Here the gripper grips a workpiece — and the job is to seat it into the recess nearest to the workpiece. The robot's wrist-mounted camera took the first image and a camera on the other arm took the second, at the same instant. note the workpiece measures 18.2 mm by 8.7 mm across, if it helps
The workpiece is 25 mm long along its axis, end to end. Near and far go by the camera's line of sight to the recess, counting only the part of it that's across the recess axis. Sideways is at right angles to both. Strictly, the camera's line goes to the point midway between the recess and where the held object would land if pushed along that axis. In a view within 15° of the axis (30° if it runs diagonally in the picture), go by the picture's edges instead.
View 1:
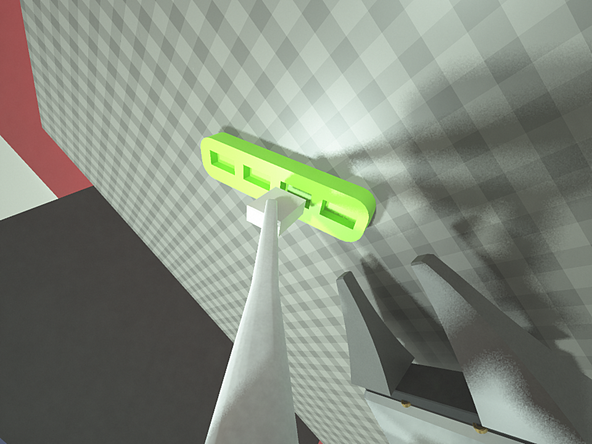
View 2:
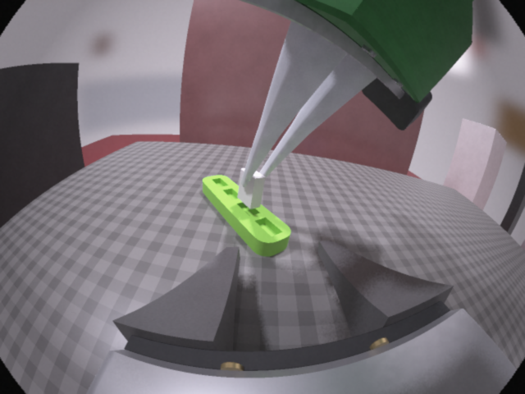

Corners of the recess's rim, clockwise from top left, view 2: (236, 203), (246, 201), (260, 212), (249, 216)
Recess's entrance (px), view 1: (294, 195)
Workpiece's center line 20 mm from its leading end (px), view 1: (267, 217)
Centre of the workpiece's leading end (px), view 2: (248, 202)
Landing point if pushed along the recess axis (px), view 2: (247, 208)
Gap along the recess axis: 4.7 mm
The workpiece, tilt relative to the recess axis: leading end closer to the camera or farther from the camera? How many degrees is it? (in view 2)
Closer, 2°
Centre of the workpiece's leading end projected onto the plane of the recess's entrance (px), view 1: (294, 195)
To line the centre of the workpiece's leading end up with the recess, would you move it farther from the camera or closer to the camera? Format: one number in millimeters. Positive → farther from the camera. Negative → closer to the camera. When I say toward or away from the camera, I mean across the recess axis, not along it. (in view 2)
0.3
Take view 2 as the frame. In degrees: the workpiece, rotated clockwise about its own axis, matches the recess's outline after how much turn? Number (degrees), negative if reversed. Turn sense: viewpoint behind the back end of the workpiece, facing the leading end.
0
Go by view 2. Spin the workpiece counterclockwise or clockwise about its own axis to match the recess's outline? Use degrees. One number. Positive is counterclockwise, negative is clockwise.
0
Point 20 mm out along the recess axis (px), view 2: (250, 184)
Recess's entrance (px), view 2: (248, 208)
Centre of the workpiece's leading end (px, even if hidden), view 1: (290, 199)
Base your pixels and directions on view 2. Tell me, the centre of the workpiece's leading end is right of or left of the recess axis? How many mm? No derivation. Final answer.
Left, 0.1 mm
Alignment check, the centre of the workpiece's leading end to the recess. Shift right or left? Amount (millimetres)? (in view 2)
Right, 0.1 mm
